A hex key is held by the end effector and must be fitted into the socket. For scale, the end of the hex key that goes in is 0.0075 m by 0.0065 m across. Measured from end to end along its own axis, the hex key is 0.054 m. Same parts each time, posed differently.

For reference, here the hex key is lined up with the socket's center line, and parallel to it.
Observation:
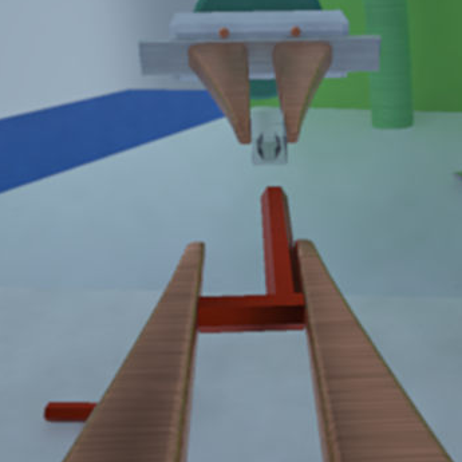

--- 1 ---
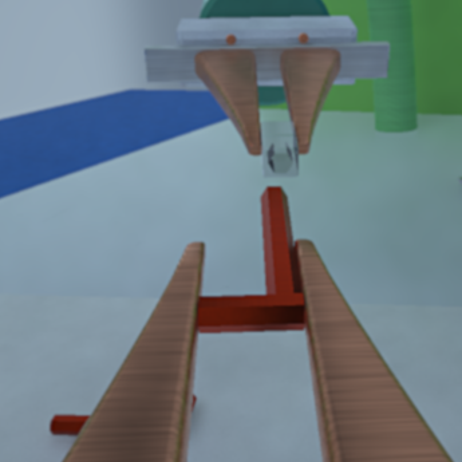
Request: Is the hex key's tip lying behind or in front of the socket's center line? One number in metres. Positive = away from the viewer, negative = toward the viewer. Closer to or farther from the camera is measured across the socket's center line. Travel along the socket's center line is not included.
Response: -0.002

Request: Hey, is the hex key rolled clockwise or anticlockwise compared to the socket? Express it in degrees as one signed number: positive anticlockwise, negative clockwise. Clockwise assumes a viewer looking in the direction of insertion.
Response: 0.0

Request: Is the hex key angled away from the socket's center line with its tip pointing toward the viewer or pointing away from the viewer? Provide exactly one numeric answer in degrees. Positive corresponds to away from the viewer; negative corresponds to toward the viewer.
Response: 0.0

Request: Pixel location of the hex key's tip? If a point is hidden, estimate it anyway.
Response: (273, 195)

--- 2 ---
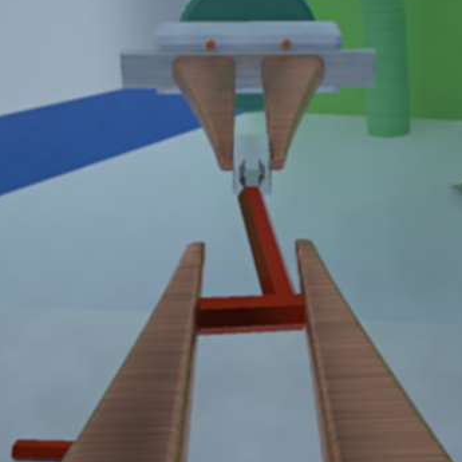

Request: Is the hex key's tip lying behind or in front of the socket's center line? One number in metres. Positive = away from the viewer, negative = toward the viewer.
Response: -0.002

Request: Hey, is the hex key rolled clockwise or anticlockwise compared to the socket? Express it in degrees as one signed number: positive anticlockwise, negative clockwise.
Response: -4.3

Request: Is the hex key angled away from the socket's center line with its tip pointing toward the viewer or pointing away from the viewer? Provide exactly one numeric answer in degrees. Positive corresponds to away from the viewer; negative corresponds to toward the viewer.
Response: -0.5

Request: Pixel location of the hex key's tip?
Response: (250, 195)

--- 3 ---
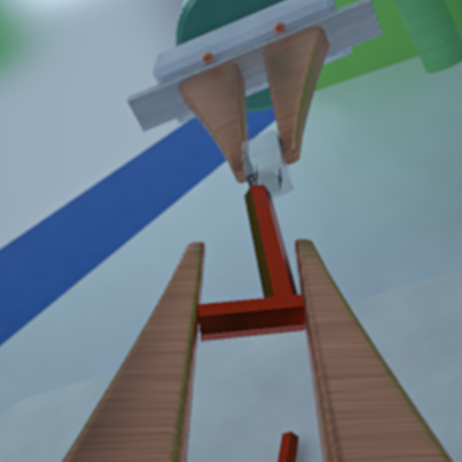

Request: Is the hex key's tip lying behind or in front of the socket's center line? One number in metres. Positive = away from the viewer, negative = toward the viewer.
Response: 0.001

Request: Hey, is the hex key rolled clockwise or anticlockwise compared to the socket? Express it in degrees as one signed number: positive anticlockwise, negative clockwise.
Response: -21.3

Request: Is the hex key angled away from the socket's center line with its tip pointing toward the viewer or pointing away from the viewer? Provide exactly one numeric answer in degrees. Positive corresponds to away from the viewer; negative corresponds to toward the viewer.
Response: -1.3

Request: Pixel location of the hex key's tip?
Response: (257, 194)

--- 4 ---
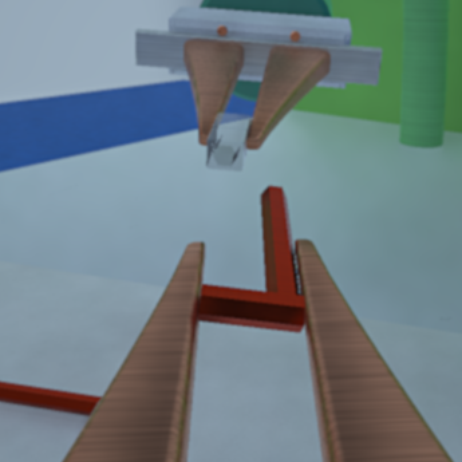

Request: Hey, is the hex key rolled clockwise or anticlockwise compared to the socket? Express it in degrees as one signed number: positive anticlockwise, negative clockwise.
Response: -6.4

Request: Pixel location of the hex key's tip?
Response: (273, 195)

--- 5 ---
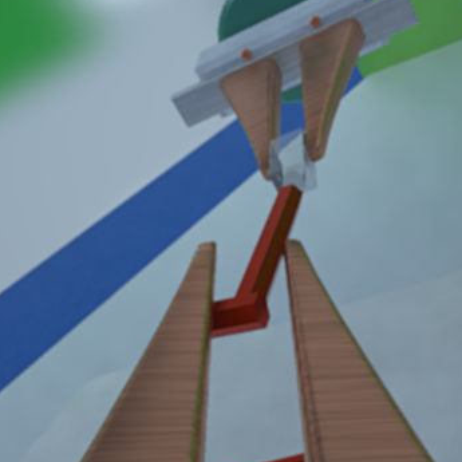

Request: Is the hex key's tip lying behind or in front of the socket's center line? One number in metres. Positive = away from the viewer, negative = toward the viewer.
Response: -0.001

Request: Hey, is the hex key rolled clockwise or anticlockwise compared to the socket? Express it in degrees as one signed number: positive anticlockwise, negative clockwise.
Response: -3.2

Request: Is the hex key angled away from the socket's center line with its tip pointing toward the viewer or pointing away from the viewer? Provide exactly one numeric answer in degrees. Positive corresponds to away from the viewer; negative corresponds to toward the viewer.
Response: 0.8

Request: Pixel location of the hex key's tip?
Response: (291, 194)

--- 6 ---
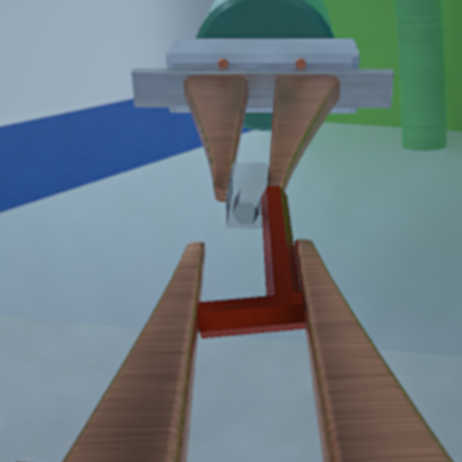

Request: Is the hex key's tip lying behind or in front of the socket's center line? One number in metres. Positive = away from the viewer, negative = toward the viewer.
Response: -0.007

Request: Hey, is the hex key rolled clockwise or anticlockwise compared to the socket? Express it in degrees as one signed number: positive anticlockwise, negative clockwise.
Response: 4.5

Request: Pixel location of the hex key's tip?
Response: (273, 195)

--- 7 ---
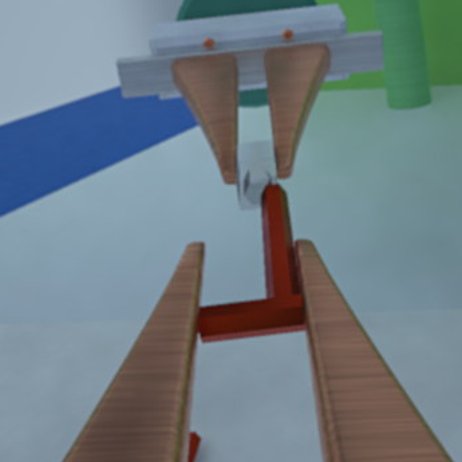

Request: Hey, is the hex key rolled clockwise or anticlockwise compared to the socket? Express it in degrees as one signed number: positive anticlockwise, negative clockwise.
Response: 1.2

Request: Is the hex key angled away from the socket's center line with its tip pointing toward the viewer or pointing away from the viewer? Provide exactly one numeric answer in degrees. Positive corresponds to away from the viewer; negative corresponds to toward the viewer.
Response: 0.6

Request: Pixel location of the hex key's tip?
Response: (273, 193)
